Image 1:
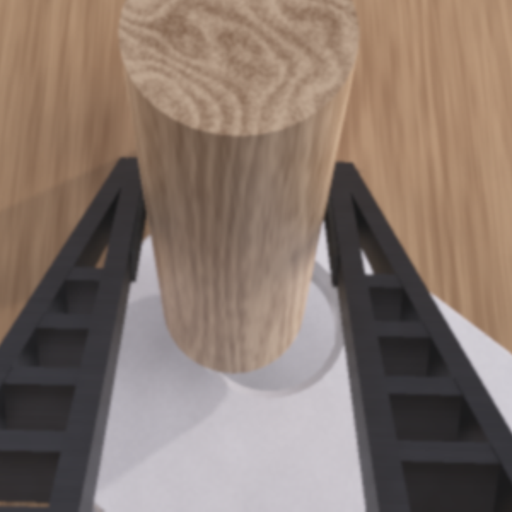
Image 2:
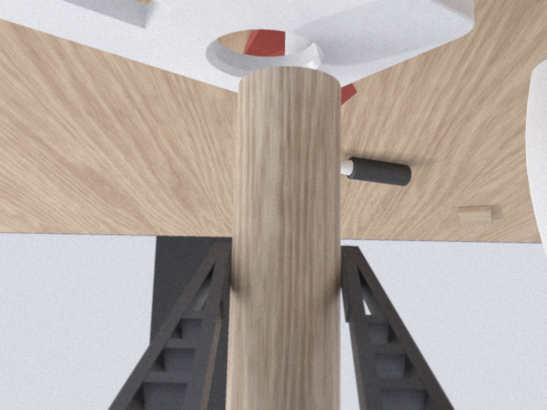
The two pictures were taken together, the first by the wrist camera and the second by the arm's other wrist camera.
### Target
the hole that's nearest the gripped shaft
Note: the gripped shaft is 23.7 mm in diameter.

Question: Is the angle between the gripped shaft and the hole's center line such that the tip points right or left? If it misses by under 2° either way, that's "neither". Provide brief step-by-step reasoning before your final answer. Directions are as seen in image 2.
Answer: Tip at (289, 88)
50 mm back along its center line: (285, 306)
If it were straight, that would be at (285, 306)
The difference has a component of 0.0 px left
At about 4.67 px/mm, that's 0.0 / 4.67 = 0.0 mm
Its tail end leans asin(0.0 / 50) = 0° that way
=> neither

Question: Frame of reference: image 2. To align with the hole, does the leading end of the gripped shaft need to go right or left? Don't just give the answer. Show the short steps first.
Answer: Tip at (289, 88), hole at (264, 57)
Gap along the axis ≈ 7.6 mm
Pushed straight in, it lands at (290, 57)
Its miss has a component of 25.6 px right
Scale that way ≈ 4.28 px/mm
Offset = 25.6 / 4.28 = 6.0 mm
=> left

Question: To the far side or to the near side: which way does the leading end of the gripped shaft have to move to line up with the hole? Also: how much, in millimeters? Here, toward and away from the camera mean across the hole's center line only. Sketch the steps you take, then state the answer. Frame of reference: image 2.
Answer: Image 2: tip at (289, 88), hole at (264, 57)
Image 1: tip at (233, 302), hole at (267, 318)
Let g be the gap along the axis, d the offset away from image 2's camera, and s the offset to the right in image 2
s ≈ 6.0 mm
In image 2 it looks 6.8 mm out along the axis: 0.91 g + 0.42 d - 0.01 s = 6.8
In image 1 it looks 1.8 mm out along the axis: 0.31 g + 0.95 d - 0.08 s = 1.8
Solving: g = 7.6 mm, d = -0.1 mm
=> 0.1 mm to the far side
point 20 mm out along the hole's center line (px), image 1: (272, 278)
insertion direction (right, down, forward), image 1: [0.01, 0.49, 0.87]
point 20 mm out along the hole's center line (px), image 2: (262, 138)
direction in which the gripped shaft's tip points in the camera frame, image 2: [0.02, -0.97, 0.23]
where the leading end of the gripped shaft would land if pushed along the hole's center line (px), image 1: (233, 317)

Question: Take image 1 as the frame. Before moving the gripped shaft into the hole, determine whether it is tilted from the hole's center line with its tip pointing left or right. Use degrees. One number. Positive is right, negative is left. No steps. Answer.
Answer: 0
